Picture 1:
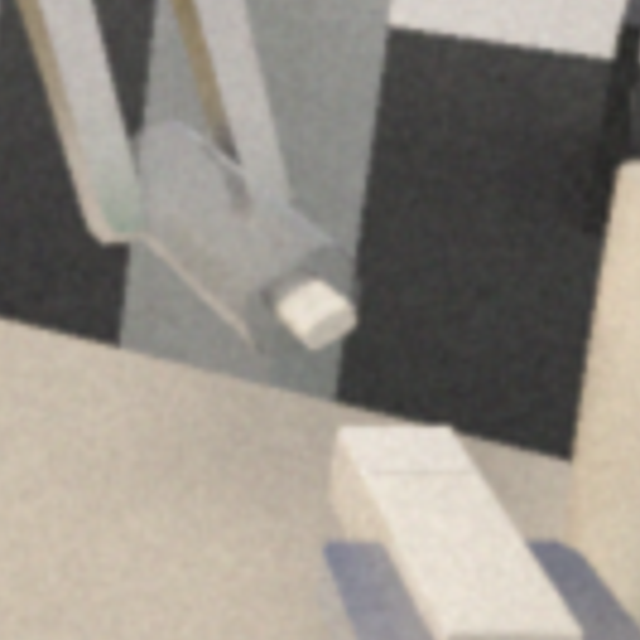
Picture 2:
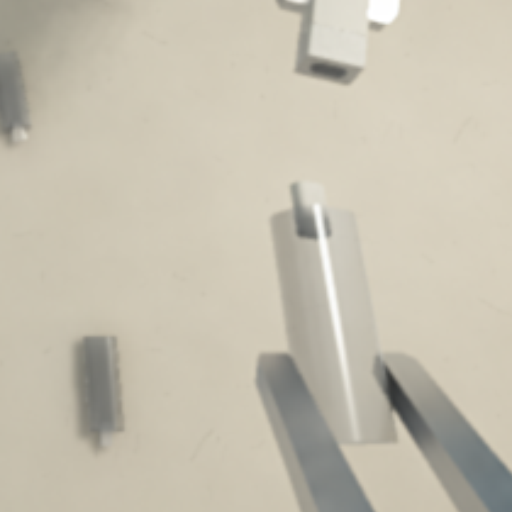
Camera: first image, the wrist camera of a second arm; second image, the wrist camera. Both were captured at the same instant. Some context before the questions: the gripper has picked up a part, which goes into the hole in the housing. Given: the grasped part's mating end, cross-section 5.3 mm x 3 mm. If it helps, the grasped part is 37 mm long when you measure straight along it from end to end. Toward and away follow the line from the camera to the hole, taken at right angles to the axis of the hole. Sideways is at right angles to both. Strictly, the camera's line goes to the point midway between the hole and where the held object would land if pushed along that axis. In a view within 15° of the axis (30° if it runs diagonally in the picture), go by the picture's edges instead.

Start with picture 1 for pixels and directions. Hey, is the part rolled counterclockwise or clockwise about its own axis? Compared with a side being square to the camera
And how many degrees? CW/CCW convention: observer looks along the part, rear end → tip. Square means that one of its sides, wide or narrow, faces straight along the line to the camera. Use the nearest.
counterclockwise, 21 deg
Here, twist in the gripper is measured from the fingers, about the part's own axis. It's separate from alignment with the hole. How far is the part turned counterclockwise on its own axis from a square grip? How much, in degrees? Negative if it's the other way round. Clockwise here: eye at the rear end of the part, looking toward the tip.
-27
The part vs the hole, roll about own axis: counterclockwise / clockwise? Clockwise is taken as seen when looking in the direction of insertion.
clockwise
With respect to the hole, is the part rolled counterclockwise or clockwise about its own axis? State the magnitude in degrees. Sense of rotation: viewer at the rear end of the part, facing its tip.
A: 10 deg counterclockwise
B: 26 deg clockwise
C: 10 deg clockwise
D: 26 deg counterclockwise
B
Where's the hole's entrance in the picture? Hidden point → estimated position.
(389, 464)
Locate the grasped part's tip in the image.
(331, 327)
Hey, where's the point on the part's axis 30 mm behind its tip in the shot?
(178, 193)
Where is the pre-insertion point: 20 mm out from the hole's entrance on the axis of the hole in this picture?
(317, 337)
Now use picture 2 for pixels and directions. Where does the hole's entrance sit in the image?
(328, 70)
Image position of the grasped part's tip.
(306, 185)
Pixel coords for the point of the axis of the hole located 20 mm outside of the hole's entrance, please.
(315, 181)
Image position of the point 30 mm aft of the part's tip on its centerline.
(341, 391)
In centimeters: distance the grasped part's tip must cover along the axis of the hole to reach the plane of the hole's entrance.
2.1 cm
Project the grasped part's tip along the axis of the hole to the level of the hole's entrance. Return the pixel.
(319, 67)
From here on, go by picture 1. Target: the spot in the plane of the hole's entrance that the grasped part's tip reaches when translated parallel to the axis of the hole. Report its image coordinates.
(409, 460)
